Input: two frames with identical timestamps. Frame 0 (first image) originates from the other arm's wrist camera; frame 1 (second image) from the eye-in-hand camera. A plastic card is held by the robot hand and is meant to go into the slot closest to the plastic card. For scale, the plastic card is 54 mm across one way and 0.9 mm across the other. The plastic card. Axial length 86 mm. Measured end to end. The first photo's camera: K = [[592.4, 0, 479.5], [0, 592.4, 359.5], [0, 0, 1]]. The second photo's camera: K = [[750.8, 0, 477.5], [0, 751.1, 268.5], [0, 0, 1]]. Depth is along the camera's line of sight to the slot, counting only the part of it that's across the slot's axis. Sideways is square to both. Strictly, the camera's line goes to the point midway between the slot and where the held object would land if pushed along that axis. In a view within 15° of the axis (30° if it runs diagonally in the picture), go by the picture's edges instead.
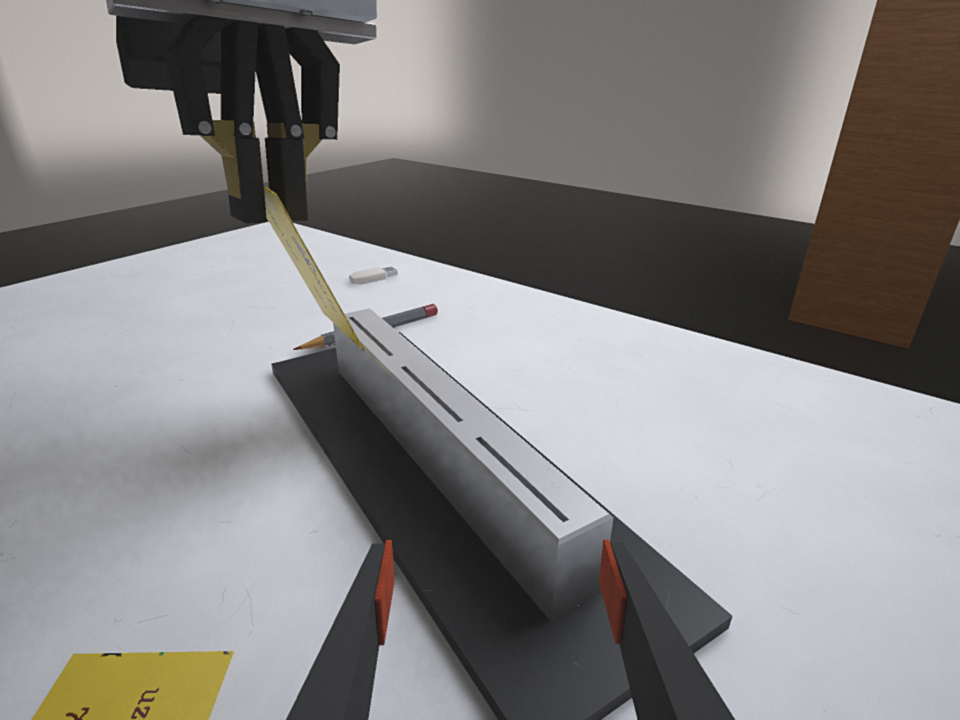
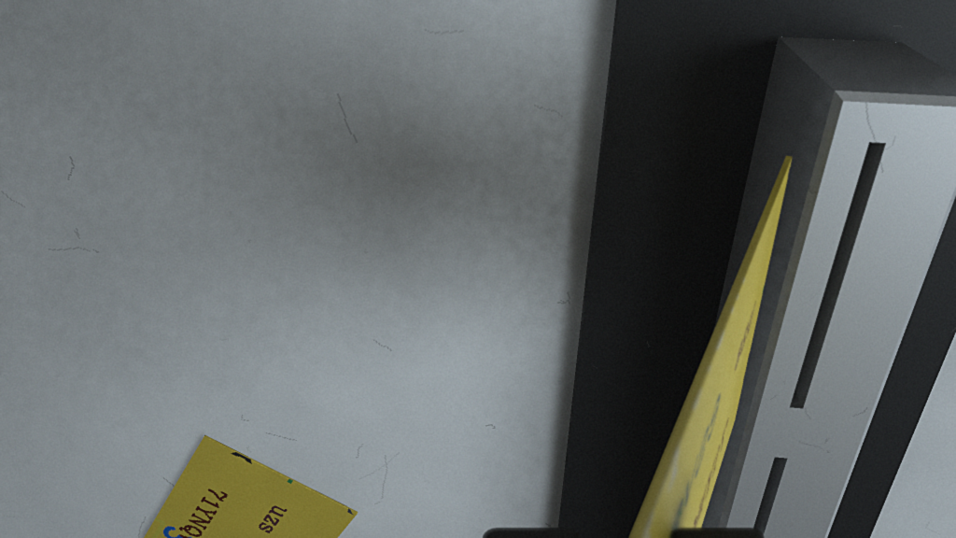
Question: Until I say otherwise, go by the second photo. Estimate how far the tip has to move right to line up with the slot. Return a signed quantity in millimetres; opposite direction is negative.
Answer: 12.0
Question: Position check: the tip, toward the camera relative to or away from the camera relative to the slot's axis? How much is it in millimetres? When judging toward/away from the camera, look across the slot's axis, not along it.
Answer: Toward, 8.1 mm
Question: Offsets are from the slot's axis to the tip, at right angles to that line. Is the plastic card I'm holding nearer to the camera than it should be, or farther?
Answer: It's nearer than it should be.
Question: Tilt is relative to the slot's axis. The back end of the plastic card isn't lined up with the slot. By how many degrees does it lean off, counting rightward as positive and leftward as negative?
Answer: -18°
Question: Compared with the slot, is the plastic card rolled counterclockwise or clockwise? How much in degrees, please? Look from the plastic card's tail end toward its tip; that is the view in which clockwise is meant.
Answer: Counterclockwise, 2 degrees
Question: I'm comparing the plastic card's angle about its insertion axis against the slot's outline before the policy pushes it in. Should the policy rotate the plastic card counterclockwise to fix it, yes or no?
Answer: No.
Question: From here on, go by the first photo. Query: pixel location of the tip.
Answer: (342, 330)
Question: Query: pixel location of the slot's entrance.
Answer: (369, 335)
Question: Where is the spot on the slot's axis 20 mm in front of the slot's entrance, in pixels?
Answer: (366, 301)
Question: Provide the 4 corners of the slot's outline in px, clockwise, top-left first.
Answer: (348, 317), (352, 316), (393, 355), (389, 356)
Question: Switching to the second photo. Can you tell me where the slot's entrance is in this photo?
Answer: (832, 289)
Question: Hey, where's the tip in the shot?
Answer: (758, 301)
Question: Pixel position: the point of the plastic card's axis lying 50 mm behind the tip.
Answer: (690, 496)
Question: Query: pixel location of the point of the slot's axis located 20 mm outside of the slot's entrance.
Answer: (871, 355)
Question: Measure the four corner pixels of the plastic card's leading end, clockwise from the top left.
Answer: (784, 163), (790, 164), (736, 414), (731, 412)
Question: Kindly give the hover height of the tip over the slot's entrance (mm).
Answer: 6.1 mm
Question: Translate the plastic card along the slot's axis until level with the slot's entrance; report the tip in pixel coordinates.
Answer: (750, 283)
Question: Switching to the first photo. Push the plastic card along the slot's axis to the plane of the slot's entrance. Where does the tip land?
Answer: (344, 341)
